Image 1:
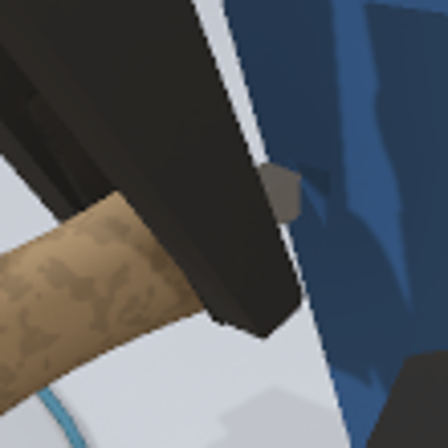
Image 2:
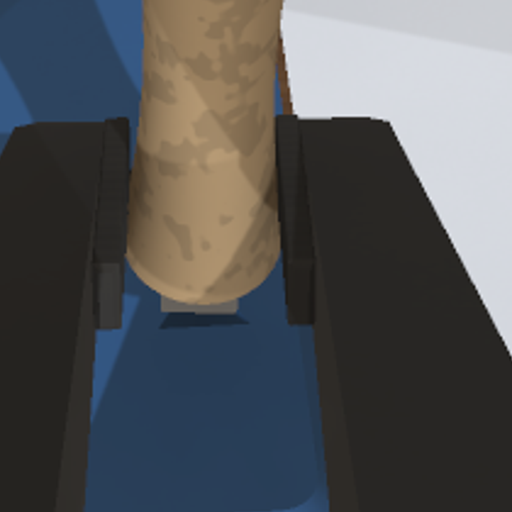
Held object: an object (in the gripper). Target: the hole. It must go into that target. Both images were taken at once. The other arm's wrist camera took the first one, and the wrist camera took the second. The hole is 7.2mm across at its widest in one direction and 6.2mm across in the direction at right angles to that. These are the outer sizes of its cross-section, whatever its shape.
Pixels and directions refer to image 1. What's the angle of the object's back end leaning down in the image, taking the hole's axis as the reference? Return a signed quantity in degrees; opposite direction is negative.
1.3
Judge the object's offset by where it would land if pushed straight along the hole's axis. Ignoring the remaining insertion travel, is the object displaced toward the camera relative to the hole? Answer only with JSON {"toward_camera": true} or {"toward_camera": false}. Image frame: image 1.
{"toward_camera": true}
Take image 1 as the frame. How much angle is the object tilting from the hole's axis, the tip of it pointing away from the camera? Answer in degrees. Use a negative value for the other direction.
-2.9
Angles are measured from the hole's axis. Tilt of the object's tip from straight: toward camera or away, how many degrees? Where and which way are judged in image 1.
Toward, 2.9°
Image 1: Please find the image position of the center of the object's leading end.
[288, 183]
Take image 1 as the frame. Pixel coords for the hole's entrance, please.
[314, 186]
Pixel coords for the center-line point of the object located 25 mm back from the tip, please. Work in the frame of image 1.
[39, 312]
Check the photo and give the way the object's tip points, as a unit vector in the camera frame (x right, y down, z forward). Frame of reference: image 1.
[0.73, -0.41, 0.55]
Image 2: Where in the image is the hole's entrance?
[202, 306]
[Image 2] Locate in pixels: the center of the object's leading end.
[198, 297]
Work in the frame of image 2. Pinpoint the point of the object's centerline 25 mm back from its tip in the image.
[210, 38]
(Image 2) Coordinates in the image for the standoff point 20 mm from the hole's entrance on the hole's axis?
[202, 115]
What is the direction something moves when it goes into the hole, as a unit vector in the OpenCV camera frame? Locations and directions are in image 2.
[-0.02, 0.82, 0.58]
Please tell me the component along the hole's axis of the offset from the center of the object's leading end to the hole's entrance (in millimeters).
2.6 mm
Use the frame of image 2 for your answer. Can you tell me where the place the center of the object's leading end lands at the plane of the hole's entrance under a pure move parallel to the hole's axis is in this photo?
[198, 321]
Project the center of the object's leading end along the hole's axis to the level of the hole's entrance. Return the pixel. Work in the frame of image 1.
[312, 172]
